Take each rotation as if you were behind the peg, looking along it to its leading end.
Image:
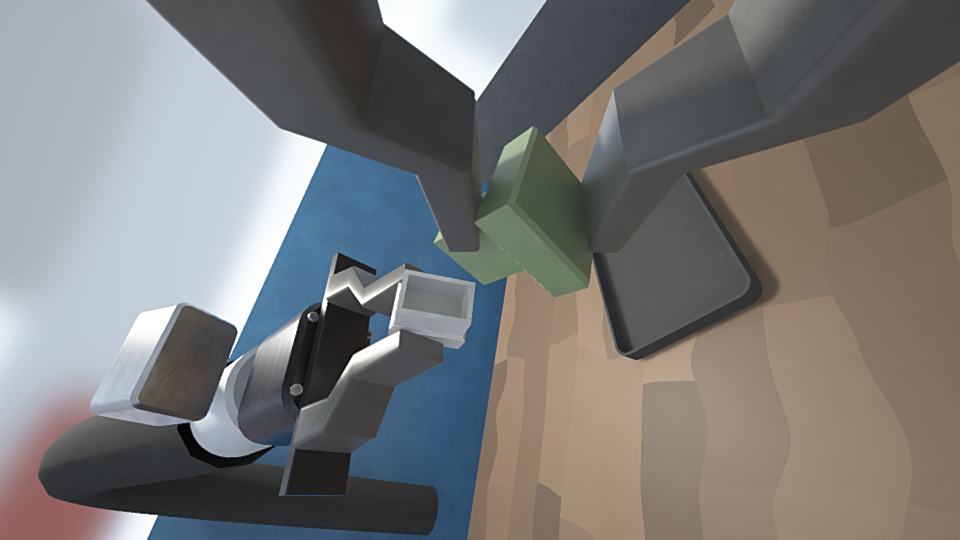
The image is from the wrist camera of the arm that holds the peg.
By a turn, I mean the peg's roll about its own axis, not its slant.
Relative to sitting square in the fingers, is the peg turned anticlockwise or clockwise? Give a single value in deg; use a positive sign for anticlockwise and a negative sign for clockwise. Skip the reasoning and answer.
-18.9
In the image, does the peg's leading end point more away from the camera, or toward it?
Away
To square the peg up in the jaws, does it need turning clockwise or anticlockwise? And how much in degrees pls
Anticlockwise, 18.9°
